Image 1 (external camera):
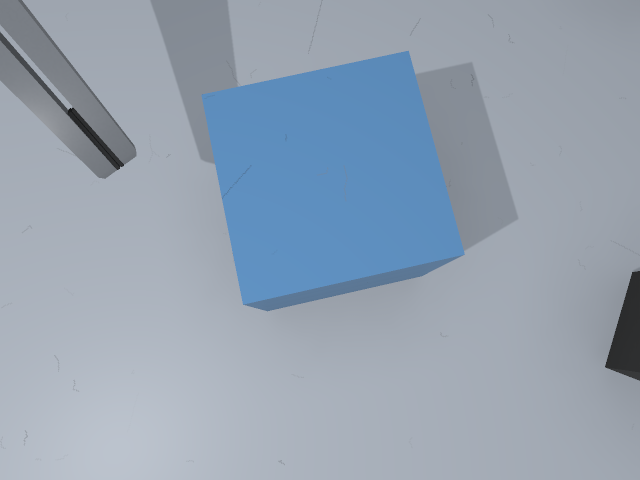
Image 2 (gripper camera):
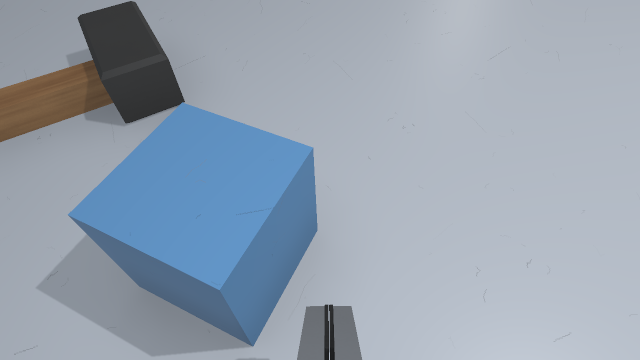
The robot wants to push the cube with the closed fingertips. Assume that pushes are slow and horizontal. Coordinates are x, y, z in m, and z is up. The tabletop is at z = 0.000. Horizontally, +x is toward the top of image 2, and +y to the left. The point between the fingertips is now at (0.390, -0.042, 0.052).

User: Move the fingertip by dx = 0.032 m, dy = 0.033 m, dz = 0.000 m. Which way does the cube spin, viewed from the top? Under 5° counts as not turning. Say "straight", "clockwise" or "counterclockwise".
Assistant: straight
